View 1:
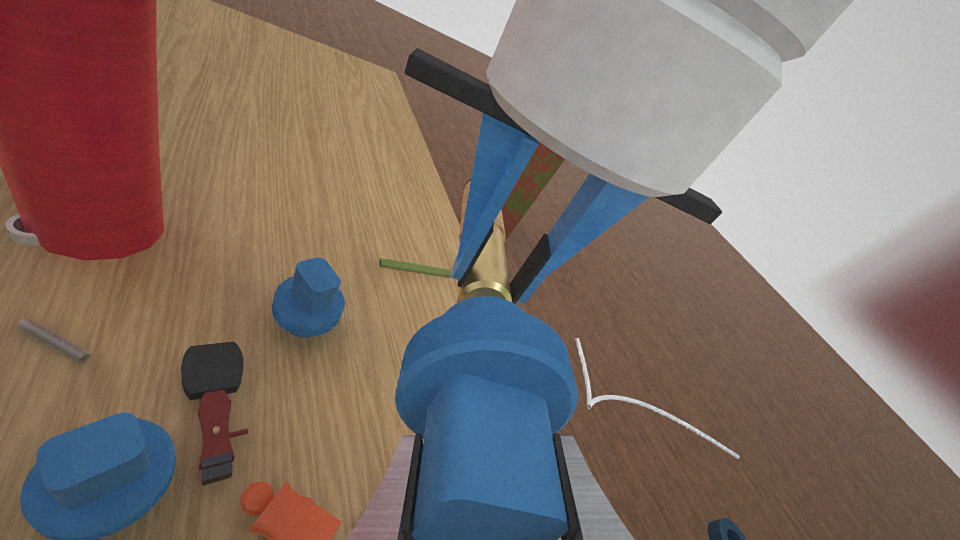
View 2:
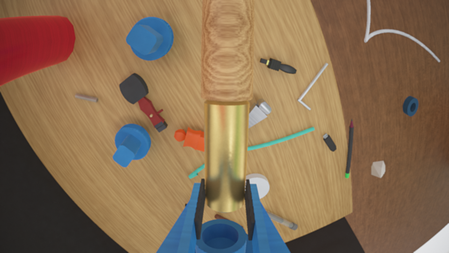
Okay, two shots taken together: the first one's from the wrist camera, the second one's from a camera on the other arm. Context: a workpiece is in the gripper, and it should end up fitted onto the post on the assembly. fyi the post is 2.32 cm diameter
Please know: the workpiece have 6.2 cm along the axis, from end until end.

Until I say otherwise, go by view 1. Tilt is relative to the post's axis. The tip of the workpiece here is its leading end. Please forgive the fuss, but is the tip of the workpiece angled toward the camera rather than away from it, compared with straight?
Yes
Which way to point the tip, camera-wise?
Away from the camera.
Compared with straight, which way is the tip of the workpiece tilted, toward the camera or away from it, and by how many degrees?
Toward the camera, 3°
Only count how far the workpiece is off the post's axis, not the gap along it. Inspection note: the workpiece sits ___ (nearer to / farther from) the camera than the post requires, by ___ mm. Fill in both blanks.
Nearer to, 5.5 mm
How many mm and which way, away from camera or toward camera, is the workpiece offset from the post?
5.5 mm toward the camera.
